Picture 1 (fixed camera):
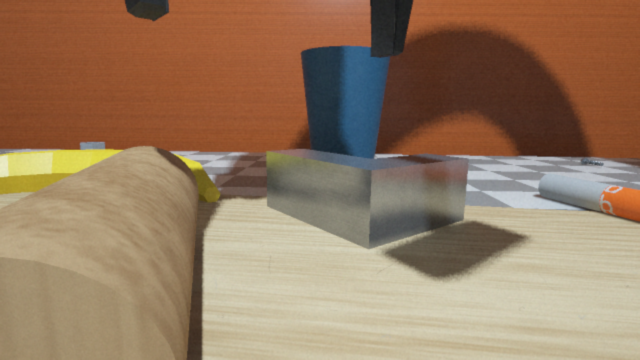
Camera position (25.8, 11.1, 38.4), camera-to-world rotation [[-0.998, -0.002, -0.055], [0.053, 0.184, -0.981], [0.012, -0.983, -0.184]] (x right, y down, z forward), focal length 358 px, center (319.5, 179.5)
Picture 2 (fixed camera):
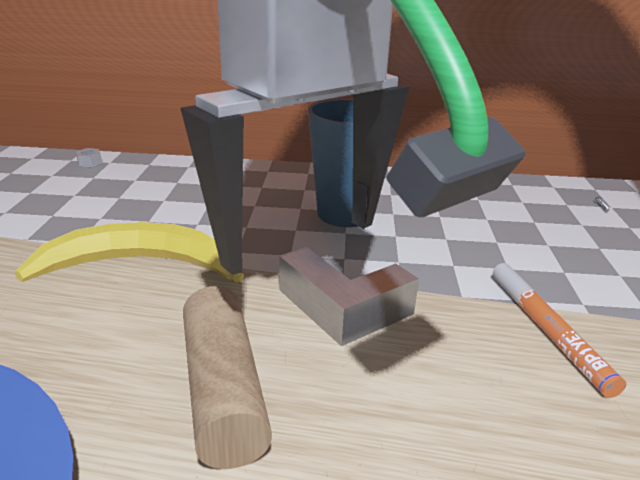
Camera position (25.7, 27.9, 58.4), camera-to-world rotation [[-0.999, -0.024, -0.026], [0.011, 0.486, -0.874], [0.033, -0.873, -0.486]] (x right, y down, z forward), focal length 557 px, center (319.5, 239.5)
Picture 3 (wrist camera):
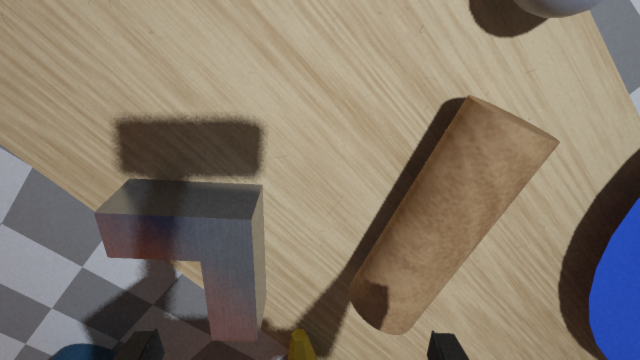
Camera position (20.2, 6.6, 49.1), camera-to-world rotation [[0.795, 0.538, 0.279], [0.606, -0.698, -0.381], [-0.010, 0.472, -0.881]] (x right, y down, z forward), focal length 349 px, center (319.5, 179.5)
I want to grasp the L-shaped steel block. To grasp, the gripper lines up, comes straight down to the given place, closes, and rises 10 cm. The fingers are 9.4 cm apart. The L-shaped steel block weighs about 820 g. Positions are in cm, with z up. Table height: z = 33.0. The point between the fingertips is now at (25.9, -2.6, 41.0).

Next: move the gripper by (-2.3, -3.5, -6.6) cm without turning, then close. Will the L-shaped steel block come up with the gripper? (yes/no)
yes
